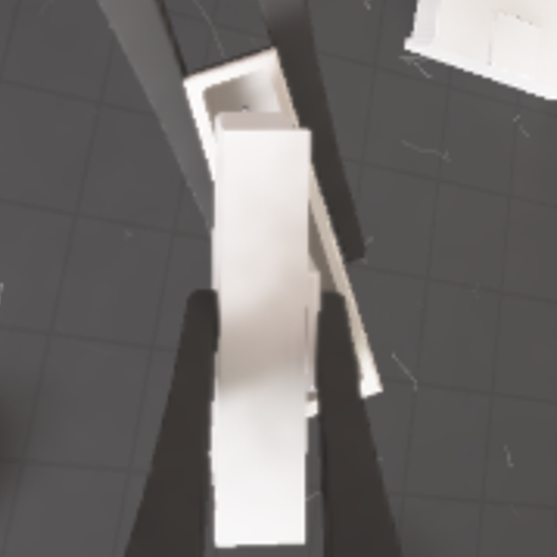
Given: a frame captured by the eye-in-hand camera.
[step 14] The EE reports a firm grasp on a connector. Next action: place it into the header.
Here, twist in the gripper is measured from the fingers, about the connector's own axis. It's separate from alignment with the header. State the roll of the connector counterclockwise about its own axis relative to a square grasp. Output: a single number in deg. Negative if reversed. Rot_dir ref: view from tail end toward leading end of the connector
0
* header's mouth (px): (281, 232)
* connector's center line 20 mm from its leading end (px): (262, 329)

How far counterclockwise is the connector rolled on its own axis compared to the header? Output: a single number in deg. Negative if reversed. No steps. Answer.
-19
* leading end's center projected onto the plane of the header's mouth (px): (248, 270)
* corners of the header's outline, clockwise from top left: (199, 88), (266, 66), (366, 382), (295, 407)
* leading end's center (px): (247, 277)

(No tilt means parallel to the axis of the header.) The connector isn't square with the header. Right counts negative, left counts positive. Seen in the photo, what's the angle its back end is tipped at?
-5°

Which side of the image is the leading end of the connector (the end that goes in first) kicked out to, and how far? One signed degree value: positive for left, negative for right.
5°
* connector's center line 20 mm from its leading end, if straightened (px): (244, 321)

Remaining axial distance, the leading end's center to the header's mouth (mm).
Can't tell exactly when looking along the axis: probably 0 to 7 mm. A side view would settle it.

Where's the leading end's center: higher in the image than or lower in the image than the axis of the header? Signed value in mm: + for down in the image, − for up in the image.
4.5

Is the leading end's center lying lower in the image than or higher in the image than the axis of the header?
lower
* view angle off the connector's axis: 15°
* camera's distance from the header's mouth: 15.8 cm
